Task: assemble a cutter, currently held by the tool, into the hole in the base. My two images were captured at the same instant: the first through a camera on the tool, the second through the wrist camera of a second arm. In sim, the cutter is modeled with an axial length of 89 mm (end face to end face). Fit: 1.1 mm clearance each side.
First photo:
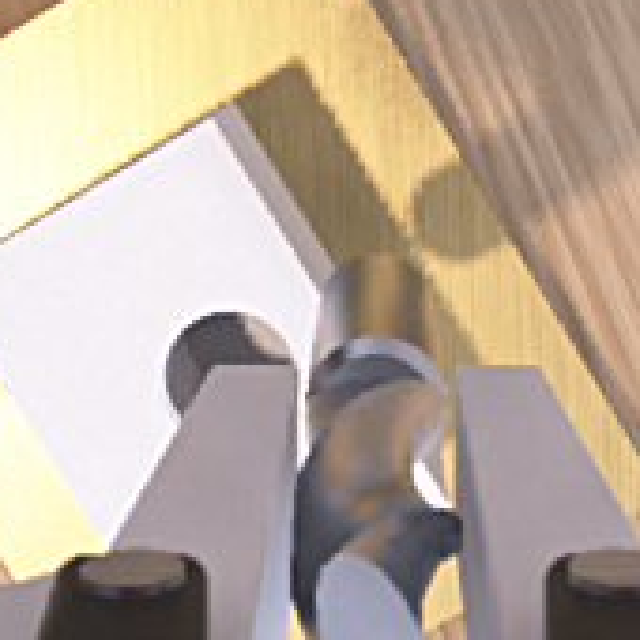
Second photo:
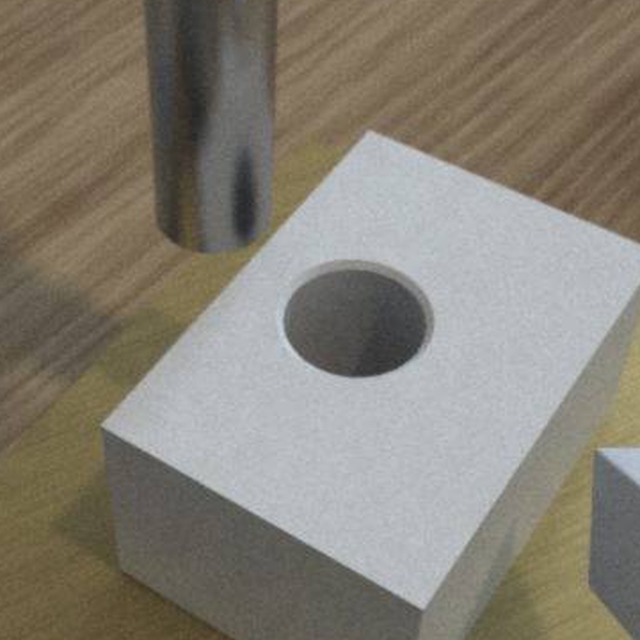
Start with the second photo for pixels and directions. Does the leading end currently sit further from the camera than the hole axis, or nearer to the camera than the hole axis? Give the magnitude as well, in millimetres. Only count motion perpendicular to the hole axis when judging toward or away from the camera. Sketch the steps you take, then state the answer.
The second photo: leading end at [213, 219], hole at [354, 317]
The first photo: leading end at [376, 307], hole at [229, 376]
Let g be the gap along the axis, d the offset away from the second photo's camera, and s the offset to the right in the second photo
s ≈ -14.6 mm
In the second photo it looks 8.9 mm out along the axis: 0.65 g + 0.75 d + 0.06 s = 8.9
In the first photo it looks 12.2 mm across the axis (right is positive): 0.99 d - 0.13 s = 12.2
Solving: g = 3.0 mm, d = 10.4 mm
=> 10.4 mm further

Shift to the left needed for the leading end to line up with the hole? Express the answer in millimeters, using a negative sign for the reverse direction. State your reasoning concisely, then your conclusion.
Leading end at [213, 219], hole at [354, 317]
Gap along the axis ≈ 3.0 mm
Pushed straight in, it lands at [214, 239]
Its miss has a component of 142.0 px to the left
Scale that way ≈ 9.75 px/mm
Offset = 142.0 / 9.75 = 14.6 mm
=> -14.6
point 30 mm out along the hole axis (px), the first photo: [201, 454]
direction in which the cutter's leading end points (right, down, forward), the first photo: [0.00, -0.15, 0.99]
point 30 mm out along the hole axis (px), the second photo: [373, 84]
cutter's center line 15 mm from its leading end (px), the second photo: [212, 109]
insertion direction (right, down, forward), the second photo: [0.04, 0.66, 0.75]
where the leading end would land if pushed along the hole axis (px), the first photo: [376, 301]

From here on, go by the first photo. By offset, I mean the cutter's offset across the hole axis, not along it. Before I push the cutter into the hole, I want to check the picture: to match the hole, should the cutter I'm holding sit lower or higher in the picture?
lower

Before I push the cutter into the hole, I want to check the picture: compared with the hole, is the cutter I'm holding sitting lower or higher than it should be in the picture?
higher
